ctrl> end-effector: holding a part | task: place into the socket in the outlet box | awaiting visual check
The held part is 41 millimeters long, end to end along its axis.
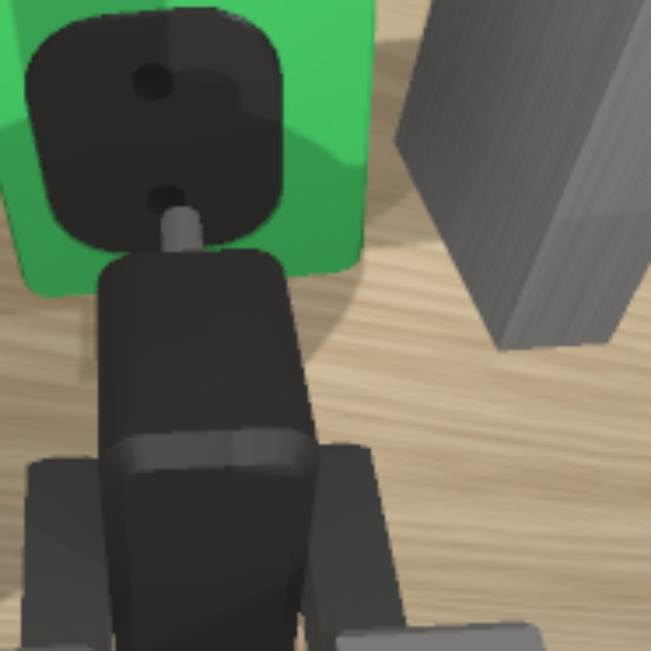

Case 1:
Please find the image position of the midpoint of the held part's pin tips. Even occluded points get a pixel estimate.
(180, 278)
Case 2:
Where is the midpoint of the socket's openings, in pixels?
(159, 144)
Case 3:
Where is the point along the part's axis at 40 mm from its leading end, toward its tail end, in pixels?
(207, 575)
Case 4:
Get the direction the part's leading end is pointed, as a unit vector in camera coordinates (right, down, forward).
[-0.05, -0.67, 0.74]
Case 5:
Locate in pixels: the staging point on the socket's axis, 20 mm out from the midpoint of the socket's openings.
(165, 255)
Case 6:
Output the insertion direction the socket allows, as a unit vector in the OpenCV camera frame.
[-0.03, -0.70, 0.71]
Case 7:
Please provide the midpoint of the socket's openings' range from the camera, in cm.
13.8 cm
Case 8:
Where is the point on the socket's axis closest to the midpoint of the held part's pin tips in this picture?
(164, 236)
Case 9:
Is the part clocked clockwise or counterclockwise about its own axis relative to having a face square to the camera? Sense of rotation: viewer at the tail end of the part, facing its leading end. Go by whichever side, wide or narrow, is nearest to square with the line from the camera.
Clockwise
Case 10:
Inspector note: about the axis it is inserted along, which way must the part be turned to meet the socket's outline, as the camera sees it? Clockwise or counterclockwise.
counterclockwise
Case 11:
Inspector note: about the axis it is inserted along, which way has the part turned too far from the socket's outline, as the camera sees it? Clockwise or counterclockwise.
clockwise
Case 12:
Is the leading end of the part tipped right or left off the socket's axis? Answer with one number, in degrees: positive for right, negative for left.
-1
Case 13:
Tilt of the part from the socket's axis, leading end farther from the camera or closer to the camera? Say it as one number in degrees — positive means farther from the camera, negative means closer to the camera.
2
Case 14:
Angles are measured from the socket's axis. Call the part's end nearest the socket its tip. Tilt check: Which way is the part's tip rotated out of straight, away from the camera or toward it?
The tip is rotated 2° away from the camera.
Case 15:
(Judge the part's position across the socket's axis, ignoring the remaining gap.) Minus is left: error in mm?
2 mm
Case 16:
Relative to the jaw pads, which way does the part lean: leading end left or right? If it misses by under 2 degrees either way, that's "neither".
neither
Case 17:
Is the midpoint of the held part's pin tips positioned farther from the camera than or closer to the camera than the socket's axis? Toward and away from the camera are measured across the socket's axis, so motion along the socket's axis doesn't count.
Farther
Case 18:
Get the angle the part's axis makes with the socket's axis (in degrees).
3 degrees
